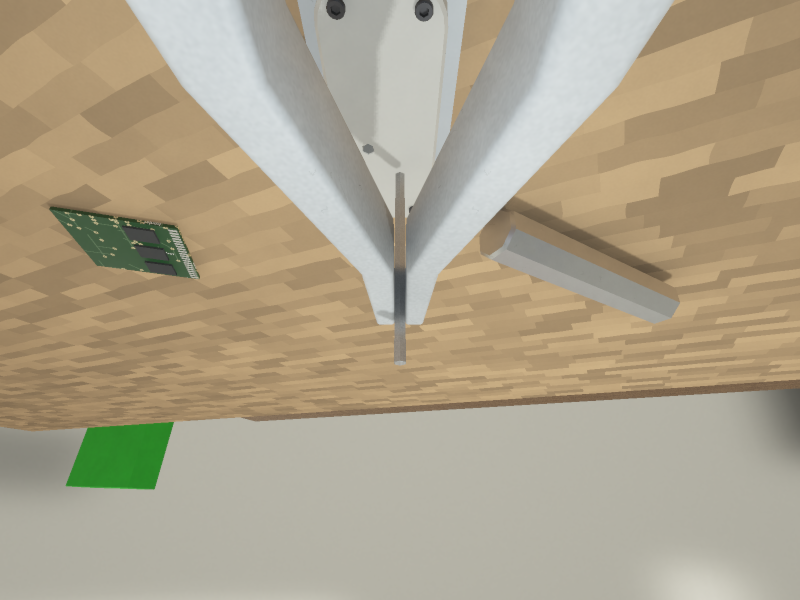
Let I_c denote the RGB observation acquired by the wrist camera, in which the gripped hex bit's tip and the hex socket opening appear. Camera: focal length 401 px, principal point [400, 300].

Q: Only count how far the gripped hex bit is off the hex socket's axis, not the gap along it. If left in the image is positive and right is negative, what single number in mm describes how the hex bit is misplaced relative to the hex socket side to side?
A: -10 mm
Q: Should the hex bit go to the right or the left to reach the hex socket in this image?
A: The left
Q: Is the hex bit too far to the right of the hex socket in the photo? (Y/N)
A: Y
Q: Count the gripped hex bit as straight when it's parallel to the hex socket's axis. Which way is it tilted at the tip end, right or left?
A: left
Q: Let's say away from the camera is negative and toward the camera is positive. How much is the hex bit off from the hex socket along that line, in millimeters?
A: -6 mm
